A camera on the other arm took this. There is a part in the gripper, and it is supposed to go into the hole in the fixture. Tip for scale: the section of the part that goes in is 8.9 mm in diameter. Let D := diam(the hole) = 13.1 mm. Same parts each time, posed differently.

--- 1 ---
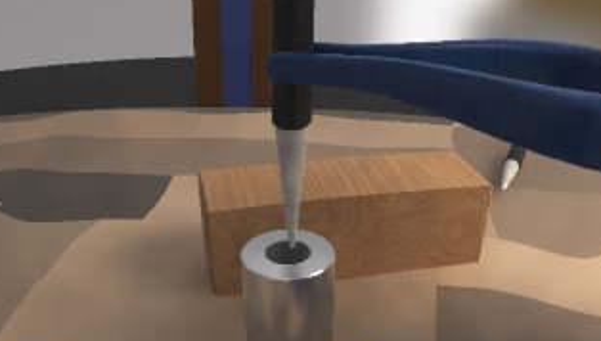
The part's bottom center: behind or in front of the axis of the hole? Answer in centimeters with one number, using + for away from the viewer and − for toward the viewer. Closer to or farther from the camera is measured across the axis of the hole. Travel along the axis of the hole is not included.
+0.24
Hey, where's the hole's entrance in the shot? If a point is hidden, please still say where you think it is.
(287, 252)
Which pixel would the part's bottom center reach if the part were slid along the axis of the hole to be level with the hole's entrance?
(292, 247)
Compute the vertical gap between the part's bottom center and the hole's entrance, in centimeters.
0.05

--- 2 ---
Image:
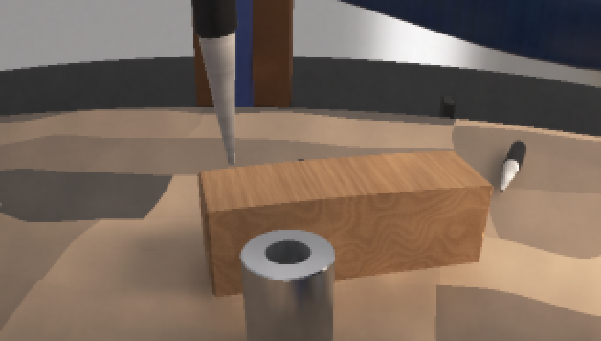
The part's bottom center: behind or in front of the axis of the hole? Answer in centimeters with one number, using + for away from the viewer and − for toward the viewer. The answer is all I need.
+0.40
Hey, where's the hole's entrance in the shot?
(287, 252)
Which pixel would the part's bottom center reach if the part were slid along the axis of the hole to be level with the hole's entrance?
(237, 247)
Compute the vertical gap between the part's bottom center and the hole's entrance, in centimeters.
2.64

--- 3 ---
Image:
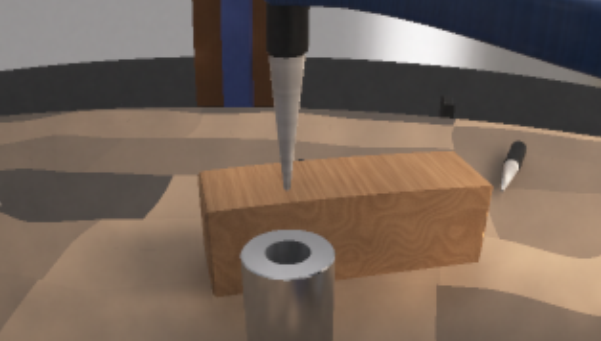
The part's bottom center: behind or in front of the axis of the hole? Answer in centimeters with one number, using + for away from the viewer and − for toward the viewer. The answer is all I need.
0.00
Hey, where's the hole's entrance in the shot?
(287, 252)
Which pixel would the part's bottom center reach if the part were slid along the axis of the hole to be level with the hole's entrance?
(287, 252)
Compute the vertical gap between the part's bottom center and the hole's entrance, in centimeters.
1.98

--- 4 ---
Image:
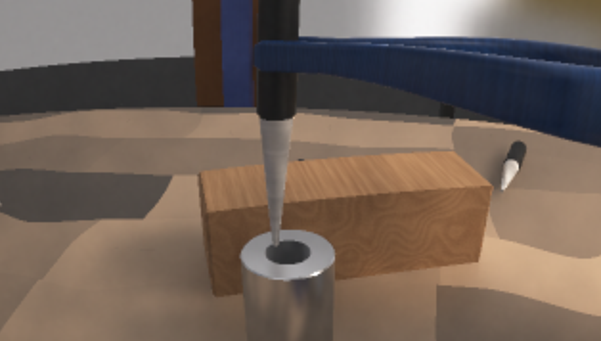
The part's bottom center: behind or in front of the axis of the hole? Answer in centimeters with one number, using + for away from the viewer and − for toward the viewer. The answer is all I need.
+0.07
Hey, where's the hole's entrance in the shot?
(287, 252)
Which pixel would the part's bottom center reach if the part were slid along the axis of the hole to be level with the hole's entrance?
(275, 251)
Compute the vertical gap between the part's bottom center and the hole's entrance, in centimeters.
0.22

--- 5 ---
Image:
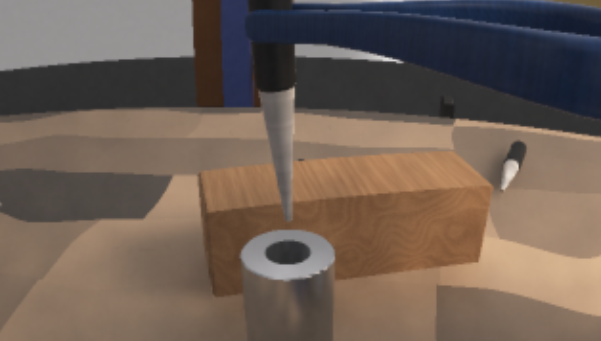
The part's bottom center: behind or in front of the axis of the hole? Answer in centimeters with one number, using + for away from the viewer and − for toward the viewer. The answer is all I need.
-0.21
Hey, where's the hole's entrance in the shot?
(287, 252)
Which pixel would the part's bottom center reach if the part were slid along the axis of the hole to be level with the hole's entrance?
(288, 256)
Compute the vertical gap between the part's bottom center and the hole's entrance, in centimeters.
1.15

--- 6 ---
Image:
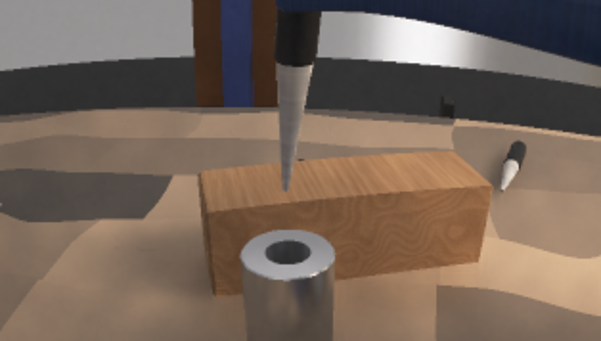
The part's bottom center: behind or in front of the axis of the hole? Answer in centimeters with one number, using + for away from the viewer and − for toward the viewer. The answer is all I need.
+0.21
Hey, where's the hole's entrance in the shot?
(287, 252)
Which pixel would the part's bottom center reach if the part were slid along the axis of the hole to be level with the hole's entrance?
(286, 248)
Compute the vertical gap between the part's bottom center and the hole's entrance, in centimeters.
1.86

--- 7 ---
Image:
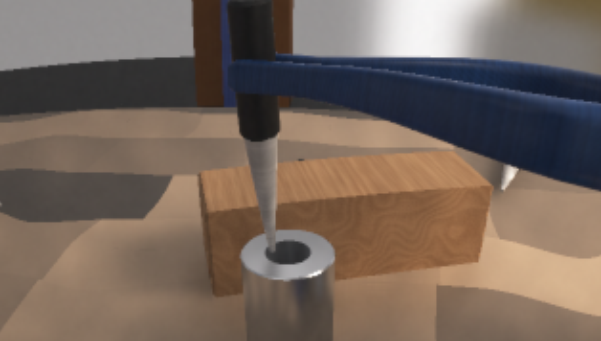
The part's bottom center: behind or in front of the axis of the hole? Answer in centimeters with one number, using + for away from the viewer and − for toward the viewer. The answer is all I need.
+0.10
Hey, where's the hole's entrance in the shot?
(287, 252)
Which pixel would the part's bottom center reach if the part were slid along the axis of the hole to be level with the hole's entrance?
(272, 250)
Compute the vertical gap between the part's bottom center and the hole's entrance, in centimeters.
0.03

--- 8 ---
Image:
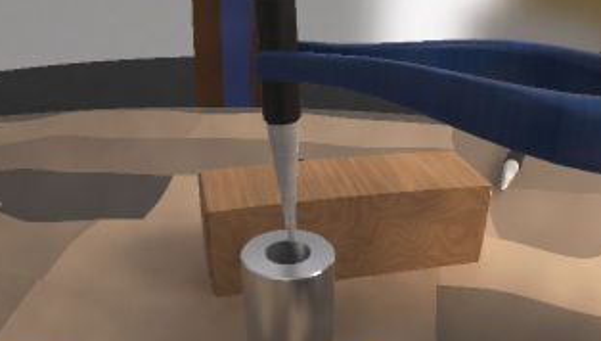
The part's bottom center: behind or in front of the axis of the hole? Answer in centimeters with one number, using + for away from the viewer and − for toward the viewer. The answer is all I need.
+0.60
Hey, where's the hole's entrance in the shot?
(287, 252)
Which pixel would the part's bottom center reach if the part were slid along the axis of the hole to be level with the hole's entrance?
(291, 241)
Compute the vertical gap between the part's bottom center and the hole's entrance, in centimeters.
0.02
